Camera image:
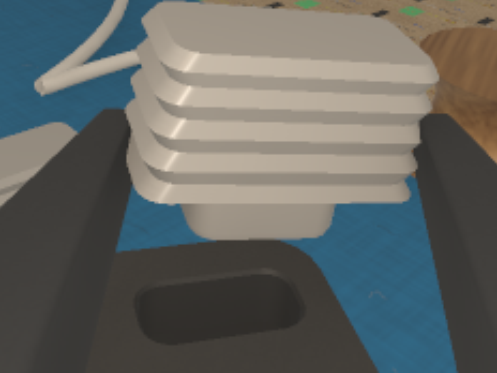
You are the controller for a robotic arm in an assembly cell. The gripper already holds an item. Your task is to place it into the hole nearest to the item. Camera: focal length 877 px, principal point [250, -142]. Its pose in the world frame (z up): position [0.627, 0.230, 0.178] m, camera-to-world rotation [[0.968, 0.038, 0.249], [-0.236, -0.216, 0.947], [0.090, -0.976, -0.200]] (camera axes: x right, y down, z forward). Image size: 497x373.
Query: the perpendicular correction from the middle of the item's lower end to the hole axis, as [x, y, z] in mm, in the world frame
[-6.5, -7.6, 0.0]
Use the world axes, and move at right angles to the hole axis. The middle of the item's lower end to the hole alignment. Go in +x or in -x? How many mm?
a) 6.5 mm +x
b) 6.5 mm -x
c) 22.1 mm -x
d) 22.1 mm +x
b
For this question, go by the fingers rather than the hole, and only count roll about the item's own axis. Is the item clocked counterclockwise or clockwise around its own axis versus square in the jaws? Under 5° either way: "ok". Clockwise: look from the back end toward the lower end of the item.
counterclockwise
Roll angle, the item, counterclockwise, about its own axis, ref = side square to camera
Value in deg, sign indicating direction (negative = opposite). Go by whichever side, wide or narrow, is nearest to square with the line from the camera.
25
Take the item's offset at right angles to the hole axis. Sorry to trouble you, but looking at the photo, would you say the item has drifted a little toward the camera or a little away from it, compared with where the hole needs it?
away
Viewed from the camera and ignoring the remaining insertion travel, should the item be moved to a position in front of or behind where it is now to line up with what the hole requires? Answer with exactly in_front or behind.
in_front
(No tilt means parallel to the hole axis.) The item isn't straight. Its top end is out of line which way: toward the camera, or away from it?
away
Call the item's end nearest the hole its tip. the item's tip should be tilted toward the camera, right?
no
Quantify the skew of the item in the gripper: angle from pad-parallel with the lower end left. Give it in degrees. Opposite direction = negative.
11
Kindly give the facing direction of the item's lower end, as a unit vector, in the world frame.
[-0.11, 0.00, -0.99]
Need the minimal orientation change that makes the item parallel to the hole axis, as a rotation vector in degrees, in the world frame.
[0, -6, 0]
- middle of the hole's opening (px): [220, 304]
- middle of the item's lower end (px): [254, 216]
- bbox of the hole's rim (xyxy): [137, 271, 300, 341]
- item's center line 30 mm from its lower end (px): [290, 46]
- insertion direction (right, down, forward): [-0.09, 0.98, 0.20]
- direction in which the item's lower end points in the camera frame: [-0.19, 0.97, 0.17]
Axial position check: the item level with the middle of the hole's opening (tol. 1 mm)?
no
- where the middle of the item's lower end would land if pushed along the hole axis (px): [248, 268]
